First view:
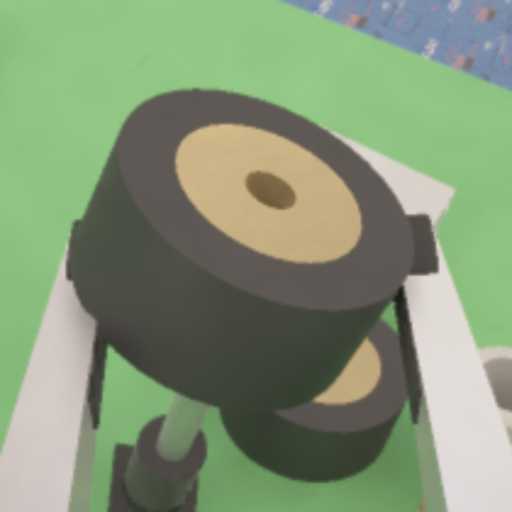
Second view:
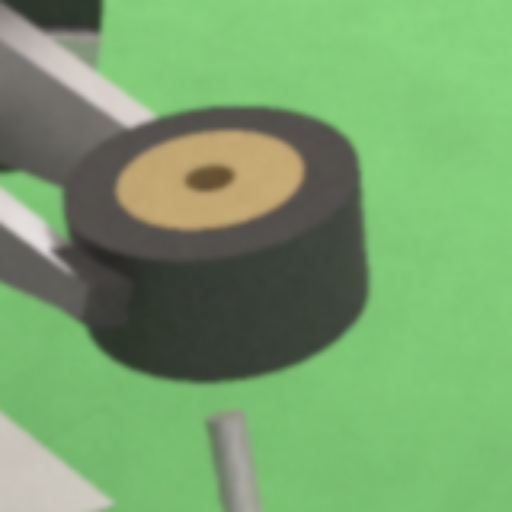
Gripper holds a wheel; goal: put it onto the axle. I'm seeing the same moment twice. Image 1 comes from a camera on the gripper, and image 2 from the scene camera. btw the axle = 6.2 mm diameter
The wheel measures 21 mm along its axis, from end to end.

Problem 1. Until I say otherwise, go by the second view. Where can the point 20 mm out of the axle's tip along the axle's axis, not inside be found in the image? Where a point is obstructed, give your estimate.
(201, 286)

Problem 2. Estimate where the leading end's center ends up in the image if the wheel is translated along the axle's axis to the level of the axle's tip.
(246, 411)

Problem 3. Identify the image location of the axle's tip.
(224, 415)

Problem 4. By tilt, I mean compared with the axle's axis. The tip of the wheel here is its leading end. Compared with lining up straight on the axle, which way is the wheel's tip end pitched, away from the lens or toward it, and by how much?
Away from the lens, 23.8°

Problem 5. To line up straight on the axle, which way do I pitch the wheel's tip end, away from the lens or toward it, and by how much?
Toward the lens, 23.8°

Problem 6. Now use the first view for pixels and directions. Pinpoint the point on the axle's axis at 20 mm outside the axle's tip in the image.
(233, 302)

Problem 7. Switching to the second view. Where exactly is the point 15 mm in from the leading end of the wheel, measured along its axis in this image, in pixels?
(214, 214)

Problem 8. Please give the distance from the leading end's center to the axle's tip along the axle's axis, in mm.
17.1 mm

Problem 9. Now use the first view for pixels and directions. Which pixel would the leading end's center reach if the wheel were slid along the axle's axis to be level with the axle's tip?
(194, 342)

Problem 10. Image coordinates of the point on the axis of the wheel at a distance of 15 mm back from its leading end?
(252, 222)

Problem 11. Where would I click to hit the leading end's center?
(211, 296)

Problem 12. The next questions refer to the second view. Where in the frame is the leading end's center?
(226, 301)

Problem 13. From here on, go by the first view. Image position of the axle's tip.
(211, 355)

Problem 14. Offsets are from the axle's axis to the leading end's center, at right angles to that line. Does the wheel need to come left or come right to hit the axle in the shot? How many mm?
Right, 3.1 mm
